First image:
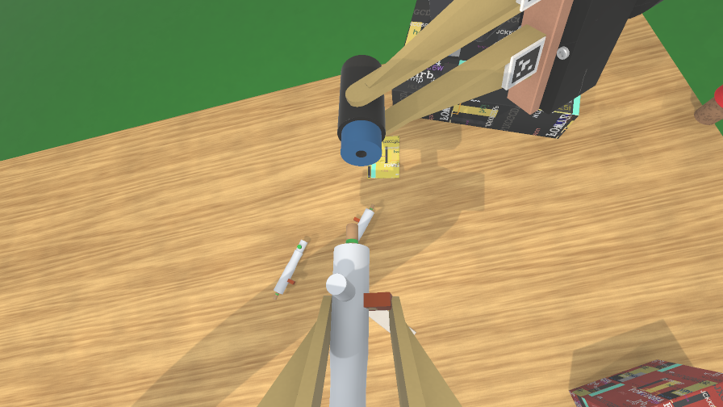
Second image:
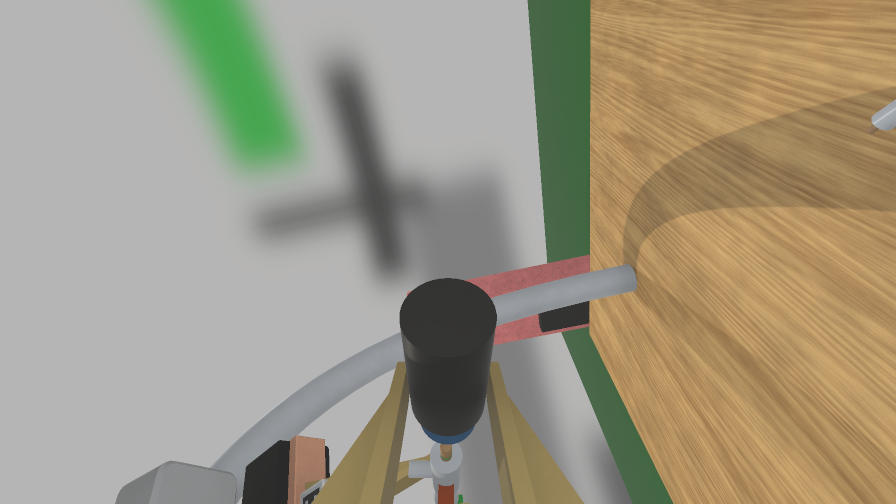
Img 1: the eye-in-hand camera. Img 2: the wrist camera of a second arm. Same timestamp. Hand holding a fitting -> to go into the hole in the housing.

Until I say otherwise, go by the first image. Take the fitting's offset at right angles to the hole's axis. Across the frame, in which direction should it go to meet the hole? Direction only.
right
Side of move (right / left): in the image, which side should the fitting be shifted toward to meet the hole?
Right
